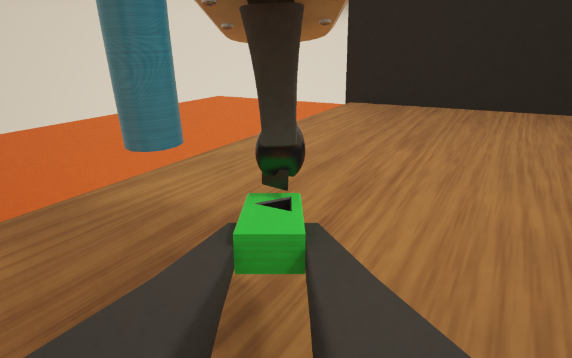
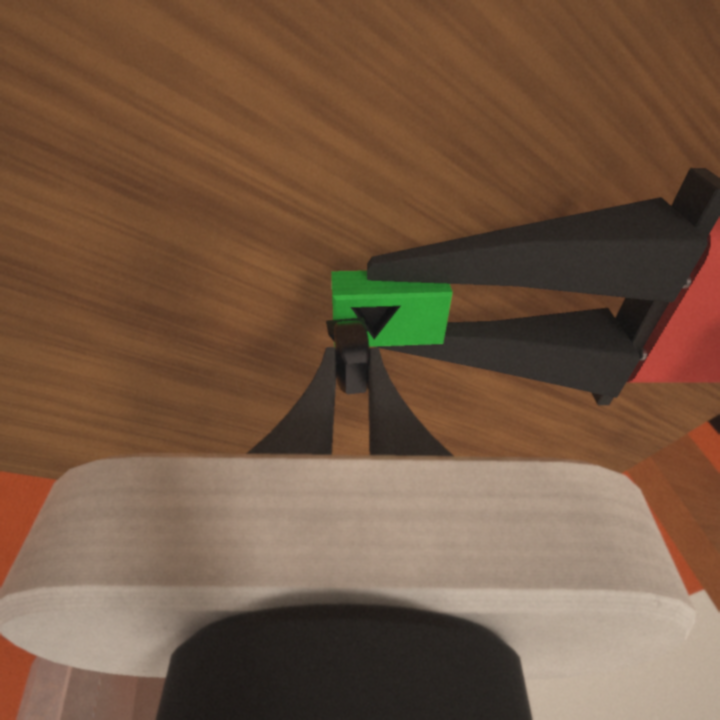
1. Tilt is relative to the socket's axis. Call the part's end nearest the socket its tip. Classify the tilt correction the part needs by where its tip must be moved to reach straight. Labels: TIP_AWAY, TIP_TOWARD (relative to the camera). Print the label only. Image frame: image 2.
TIP_TOWARD

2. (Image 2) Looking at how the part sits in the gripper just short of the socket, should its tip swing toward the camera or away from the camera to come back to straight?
Its tip should swing 2° toward the camera.

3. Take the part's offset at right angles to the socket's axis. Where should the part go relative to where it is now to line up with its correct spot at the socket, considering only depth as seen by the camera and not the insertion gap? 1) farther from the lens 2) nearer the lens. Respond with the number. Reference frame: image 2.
1

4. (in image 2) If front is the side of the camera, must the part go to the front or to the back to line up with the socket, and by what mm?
To the back, 1.1 mm.

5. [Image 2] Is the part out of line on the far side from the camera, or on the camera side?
On the camera side, 1.1 mm.

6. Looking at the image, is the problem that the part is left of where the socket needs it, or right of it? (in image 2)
It's left of it.

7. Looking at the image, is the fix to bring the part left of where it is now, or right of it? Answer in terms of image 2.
The fix is to bring it right.

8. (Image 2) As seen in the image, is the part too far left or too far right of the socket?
Too far left

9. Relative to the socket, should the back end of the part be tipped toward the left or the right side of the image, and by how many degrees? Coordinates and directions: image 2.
Toward the left side, 5 degrees

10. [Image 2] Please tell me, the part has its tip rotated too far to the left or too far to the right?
Too far to the left.
